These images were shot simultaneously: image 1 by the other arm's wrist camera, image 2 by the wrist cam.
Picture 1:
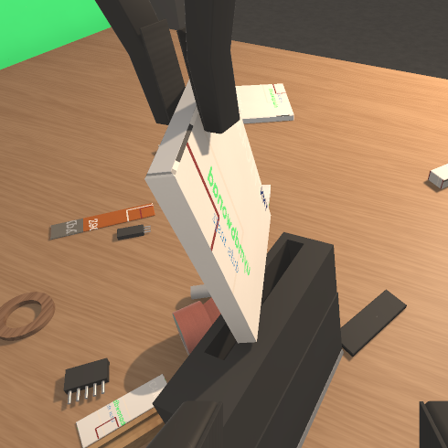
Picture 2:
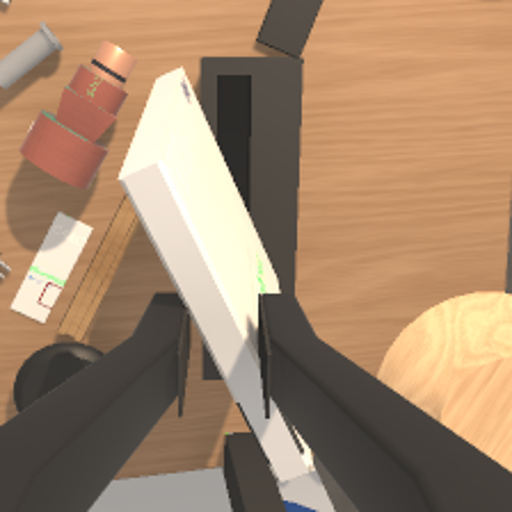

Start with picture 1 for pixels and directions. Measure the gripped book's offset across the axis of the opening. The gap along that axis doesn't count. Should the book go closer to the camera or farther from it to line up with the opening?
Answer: Closer
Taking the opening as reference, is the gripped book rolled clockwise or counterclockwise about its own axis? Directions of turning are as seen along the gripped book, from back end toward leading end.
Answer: Counterclockwise
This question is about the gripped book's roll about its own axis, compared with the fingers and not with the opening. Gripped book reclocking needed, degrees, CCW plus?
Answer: -23.8°
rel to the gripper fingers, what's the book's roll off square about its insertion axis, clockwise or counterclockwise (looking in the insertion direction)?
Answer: counterclockwise
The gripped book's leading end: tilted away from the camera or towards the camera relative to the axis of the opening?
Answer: Away
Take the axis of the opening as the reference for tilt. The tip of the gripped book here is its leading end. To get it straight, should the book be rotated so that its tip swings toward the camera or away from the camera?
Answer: Toward the camera
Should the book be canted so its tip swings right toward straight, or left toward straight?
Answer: Left
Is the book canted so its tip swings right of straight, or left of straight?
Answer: Right
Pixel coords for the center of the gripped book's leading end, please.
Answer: (256, 272)
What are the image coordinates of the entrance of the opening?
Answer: (260, 291)
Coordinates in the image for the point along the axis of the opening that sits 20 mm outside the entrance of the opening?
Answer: (254, 264)
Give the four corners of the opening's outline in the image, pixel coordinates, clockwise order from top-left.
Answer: (287, 239), (304, 243), (224, 360), (203, 352)
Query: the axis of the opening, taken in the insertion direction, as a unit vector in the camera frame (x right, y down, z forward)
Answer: [0.07, 0.80, 0.60]
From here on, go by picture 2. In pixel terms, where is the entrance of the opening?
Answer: (233, 198)
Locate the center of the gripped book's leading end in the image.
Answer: (220, 184)
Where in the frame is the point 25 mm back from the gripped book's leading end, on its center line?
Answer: (221, 209)
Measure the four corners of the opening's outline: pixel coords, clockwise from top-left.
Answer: (217, 74), (251, 74), (248, 309), (217, 309)
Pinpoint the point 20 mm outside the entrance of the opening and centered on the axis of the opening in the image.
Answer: (234, 209)
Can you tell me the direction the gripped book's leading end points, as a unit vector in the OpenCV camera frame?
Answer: [0.00, -0.45, 0.89]
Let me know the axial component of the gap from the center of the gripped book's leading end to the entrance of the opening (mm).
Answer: 7
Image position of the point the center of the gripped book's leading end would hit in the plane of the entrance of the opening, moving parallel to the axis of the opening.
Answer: (220, 181)
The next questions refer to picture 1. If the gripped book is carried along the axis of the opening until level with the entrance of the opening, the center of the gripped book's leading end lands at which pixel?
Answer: (259, 281)
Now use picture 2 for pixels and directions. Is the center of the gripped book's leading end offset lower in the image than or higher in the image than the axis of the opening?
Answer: Higher
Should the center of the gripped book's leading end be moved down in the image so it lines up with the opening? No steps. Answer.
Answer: Yes
